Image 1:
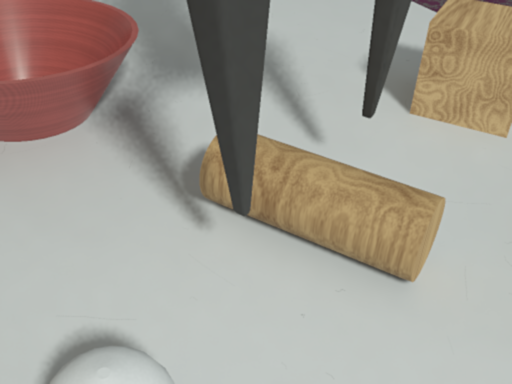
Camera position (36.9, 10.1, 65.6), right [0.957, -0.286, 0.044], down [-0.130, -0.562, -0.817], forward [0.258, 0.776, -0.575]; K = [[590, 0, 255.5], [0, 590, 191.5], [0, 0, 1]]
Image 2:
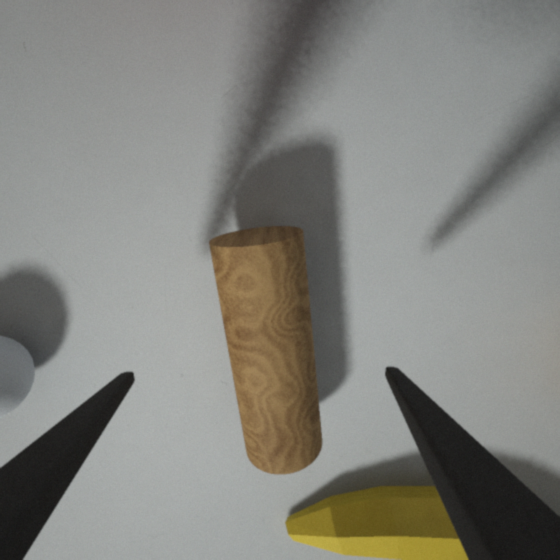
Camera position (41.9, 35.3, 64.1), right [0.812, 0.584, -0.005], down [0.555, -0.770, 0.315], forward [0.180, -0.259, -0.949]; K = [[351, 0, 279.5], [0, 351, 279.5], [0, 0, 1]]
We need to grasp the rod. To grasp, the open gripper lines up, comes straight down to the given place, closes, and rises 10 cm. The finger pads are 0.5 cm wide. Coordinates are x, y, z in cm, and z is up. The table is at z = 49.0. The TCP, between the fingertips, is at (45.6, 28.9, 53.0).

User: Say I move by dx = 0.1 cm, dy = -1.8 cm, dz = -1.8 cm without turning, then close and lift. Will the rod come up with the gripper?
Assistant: Yes.
